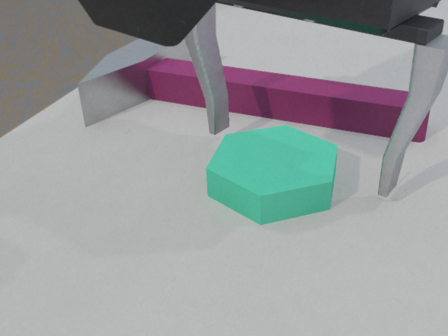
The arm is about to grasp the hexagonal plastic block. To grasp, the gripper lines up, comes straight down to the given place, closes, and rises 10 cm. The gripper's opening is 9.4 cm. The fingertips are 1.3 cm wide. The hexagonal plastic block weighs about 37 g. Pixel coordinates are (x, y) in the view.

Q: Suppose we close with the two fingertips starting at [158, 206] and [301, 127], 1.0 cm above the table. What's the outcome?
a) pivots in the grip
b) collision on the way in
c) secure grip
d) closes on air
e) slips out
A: c
